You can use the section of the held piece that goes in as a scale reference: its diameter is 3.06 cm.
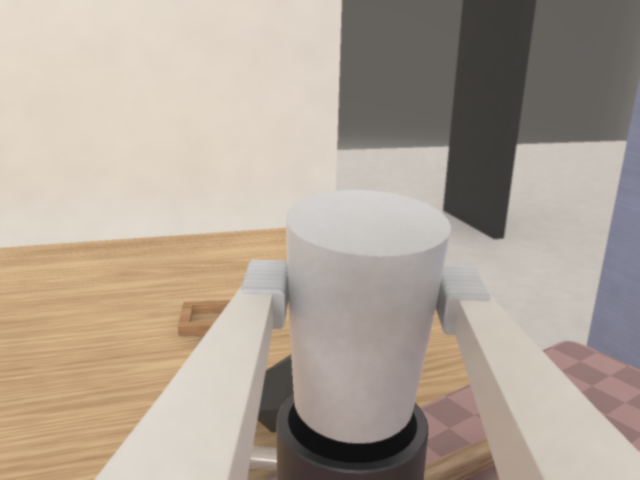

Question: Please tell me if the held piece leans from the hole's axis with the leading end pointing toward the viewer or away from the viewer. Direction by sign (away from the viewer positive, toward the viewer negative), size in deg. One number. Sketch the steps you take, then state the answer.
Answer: If it were straight, the held piece would be seen about 56° from end-on
It's seen about 49° from end-on
Its back end leans 56 - 49 = 7° toward the viewer, so its leading end points away from the viewer
Final answer: 7
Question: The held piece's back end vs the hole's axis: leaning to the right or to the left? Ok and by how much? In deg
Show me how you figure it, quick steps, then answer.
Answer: Leading end at x=353, y=398
30 mm back along its center line: x=362, y=287
If it were straight, that would be at x=359, y=279
The difference has a component of 3.5 px to the right
At about 4.72 px/mm, that's 3.5 / 4.72 = 0.7 mm
Its back end leans asin(0.7 / 30) = 1° that way, so its leading end points to the left
Final answer: 1 degree right
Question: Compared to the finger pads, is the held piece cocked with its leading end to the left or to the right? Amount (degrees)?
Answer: 1 degree left
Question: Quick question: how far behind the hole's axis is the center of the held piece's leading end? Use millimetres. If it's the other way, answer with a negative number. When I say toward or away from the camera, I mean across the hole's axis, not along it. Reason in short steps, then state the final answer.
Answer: Leading end at x=353, y=398, hole at x=352, y=418
Gap along the axis ≈ 6.3 mm
Pushed straight in, it lands at x=352, y=421
Its miss has a component of 3.2 px toward the viewer
Scale that way ≈ 2.6 px/mm
Offset = 3.2 / 2.6 = 1.2 mm
Final answer: -1.2
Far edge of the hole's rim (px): x=354, y=383
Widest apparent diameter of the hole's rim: 130 px
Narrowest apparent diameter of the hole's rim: 79 px
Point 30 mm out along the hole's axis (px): x=357, y=304
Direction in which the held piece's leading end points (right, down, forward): [-0.04, 0.90, 0.44]
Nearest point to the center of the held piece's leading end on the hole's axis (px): x=353, y=395
